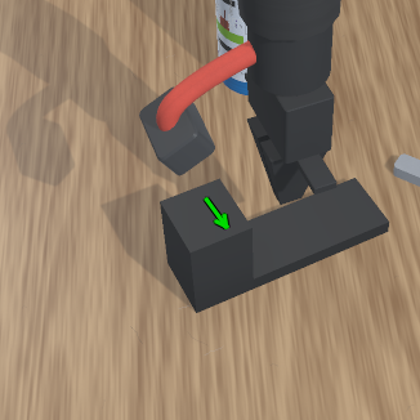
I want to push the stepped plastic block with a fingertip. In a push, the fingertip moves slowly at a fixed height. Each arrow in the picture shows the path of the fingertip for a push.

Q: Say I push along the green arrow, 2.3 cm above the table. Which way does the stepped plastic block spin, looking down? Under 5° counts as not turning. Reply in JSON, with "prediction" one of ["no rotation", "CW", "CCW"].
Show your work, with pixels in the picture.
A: The push goes from (206, 199) to (226, 226).
In the picture, it goes mostly down.
The center of mass is at (238, 241).
The push's line passes through the center of mass.
Pushing down, through the center of mass, slides it with almost no turn.
Answer: {"prediction": "no rotation"}
